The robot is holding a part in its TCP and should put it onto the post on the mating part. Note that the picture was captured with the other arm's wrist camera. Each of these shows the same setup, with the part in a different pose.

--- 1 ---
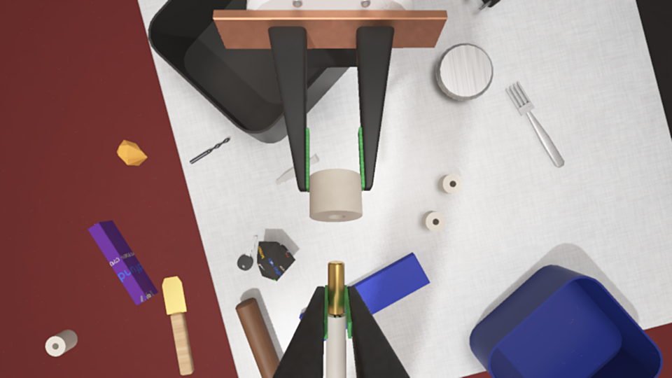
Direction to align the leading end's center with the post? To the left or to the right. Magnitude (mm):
0.0 mm
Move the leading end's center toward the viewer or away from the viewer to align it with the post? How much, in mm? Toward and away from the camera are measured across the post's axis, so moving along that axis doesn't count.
0.1 mm away
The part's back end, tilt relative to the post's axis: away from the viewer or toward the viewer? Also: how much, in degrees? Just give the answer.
16° away
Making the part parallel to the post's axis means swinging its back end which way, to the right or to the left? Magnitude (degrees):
1° right
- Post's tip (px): (336, 261)
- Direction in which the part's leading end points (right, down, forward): [0.02, 0.95, -0.31]

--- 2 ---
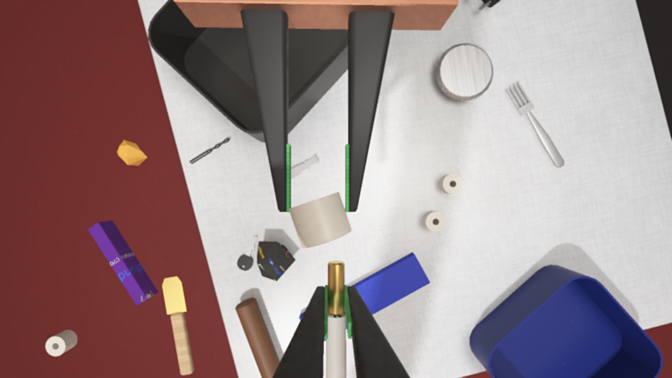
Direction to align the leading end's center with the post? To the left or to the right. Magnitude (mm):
4.1 mm right
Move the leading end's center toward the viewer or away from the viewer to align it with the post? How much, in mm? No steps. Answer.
1.8 mm toward
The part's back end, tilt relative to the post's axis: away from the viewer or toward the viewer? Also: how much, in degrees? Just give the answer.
0°
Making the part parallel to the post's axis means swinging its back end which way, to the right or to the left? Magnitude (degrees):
19° right
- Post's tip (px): (336, 261)
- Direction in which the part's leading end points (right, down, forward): [0.32, 0.95, -0.01]

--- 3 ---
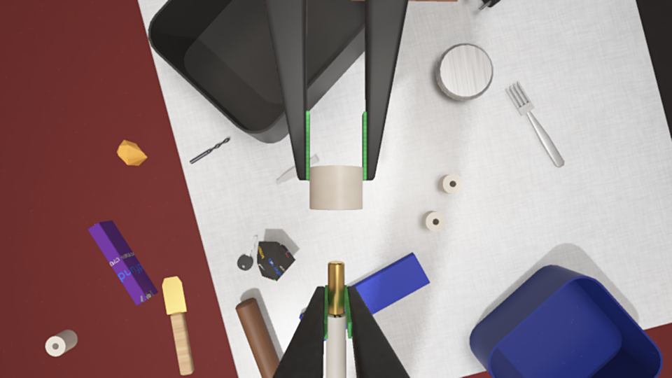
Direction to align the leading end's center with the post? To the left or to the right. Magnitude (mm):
0.0 mm
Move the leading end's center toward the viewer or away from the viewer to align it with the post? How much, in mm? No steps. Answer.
0.0 mm
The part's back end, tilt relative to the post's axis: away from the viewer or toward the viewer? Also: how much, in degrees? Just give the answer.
0°
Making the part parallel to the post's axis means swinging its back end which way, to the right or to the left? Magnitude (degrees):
0°
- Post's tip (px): (336, 261)
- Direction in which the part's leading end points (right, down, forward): [0.00, 1.00, -0.02]

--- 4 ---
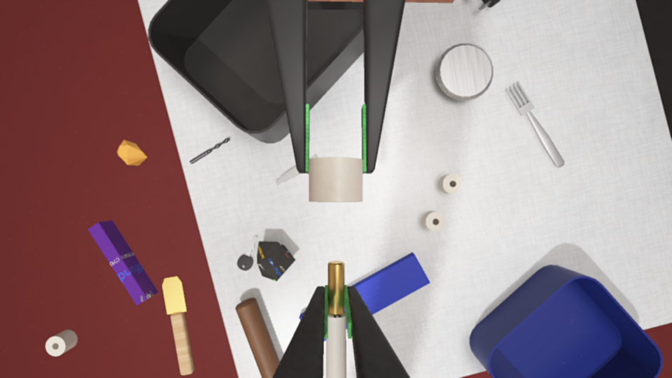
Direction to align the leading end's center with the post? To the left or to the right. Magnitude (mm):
0.2 mm right
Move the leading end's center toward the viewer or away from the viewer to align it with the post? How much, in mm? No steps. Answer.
1.3 mm away
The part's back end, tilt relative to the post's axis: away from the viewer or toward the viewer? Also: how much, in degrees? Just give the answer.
0°
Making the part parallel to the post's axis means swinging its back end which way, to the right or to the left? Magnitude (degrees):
0°
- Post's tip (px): (336, 261)
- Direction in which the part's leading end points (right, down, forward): [0.00, 1.00, -0.02]
